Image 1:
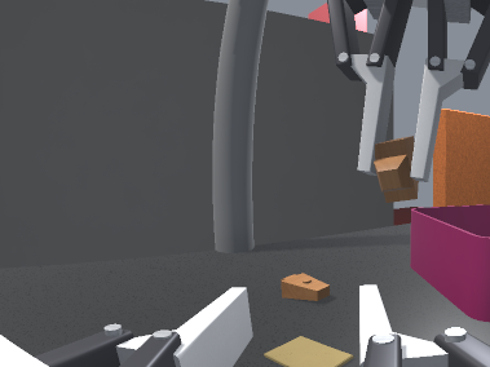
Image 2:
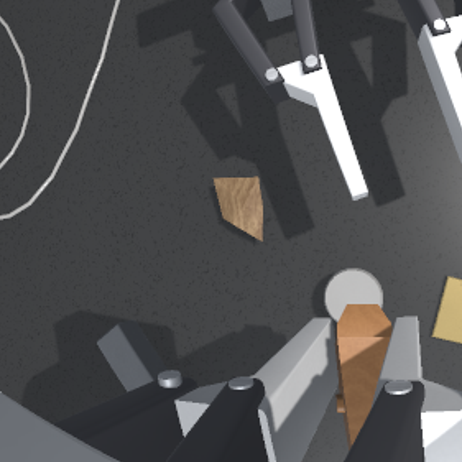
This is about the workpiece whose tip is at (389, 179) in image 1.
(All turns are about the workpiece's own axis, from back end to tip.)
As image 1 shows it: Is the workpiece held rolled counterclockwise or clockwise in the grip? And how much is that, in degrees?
counterclockwise, 16 degrees
